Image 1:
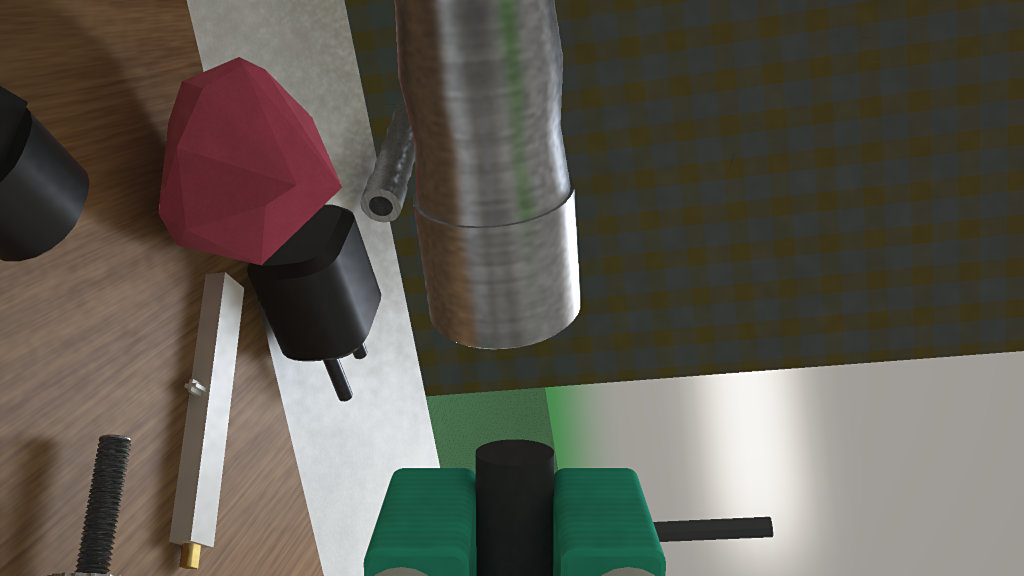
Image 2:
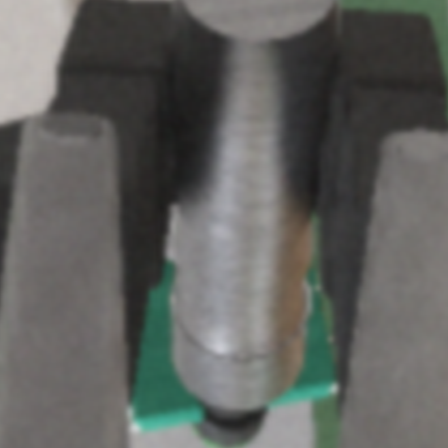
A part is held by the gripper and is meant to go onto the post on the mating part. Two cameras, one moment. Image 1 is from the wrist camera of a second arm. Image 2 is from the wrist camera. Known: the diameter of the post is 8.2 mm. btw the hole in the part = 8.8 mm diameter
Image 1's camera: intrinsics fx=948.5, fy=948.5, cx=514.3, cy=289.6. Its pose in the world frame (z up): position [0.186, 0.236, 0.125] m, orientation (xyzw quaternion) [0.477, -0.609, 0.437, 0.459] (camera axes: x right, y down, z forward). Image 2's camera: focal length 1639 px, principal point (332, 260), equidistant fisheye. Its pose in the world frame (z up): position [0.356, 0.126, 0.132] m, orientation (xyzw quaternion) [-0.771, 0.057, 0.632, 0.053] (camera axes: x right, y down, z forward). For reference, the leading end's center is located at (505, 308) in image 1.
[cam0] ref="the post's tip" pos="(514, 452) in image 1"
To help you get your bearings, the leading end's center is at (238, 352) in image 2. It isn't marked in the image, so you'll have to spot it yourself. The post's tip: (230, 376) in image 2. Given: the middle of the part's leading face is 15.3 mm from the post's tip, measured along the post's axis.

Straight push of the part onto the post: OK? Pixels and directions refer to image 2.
No. Swing the part's rear end 21° down in the image, pivoting on its leading end. Move the part 1 mm left and 1 mm down in the image. Then slide it straight on.
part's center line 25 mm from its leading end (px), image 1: (480, 61)
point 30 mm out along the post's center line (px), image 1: (514, 158)
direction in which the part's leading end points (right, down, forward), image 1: [0.08, 0.86, 0.50]
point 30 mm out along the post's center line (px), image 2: (233, 351)
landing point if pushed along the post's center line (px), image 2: (236, 364)
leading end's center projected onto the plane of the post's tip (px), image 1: (505, 456)
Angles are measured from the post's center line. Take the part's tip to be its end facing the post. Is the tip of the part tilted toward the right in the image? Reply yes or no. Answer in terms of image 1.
yes
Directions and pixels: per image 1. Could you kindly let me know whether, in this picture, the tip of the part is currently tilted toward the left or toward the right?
The tip is tilted toward the right.
